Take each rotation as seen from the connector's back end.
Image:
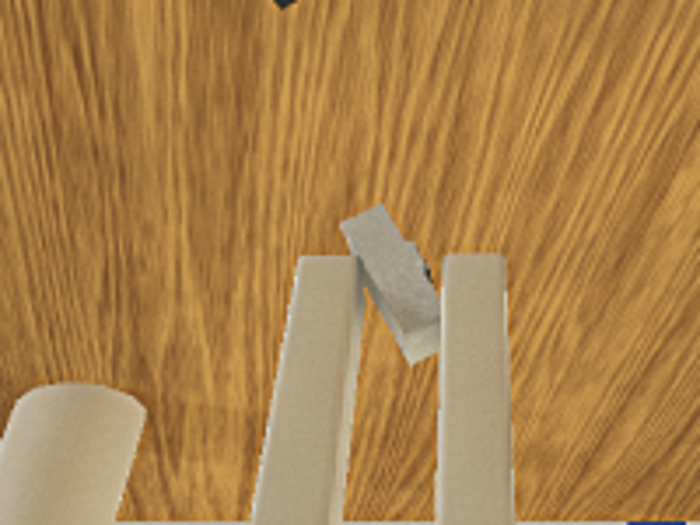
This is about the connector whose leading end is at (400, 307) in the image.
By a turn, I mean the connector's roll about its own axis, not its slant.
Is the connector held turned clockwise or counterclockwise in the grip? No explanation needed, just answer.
Counterclockwise
